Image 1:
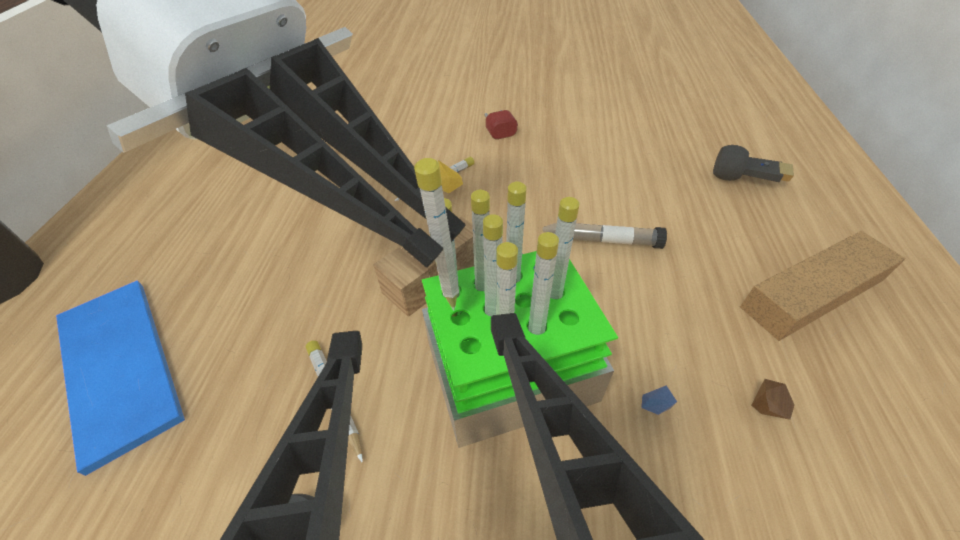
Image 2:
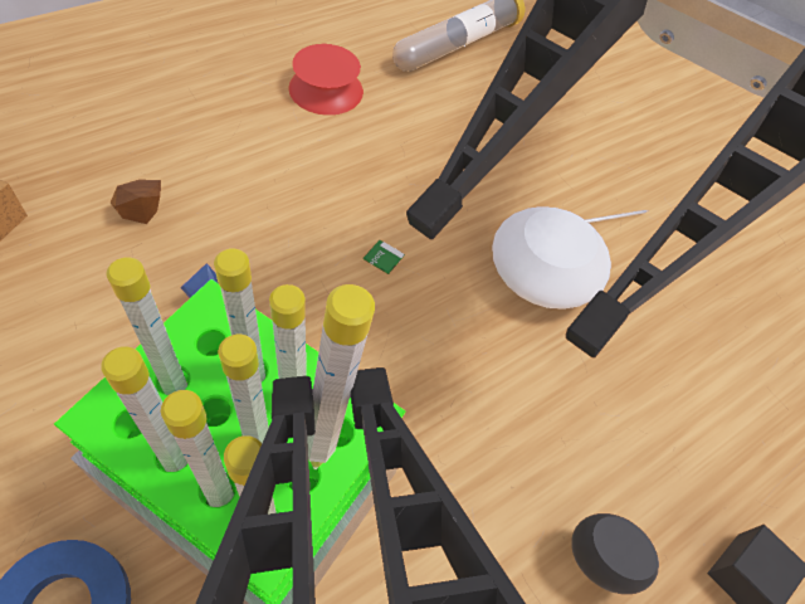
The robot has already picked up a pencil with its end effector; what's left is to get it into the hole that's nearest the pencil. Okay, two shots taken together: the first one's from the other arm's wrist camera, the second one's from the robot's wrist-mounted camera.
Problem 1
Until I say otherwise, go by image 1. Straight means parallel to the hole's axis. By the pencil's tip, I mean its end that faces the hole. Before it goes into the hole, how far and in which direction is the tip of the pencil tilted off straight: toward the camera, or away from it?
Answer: 3° away from the camera
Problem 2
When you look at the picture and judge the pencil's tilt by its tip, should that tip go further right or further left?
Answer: The tip should go further left.
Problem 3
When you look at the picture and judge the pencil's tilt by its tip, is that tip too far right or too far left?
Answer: The tip is too far right.
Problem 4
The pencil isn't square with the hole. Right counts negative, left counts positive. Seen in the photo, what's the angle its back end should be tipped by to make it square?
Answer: -2°
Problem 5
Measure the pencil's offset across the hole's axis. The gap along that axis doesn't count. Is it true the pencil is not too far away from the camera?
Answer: Yes
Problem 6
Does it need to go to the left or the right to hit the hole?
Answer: right
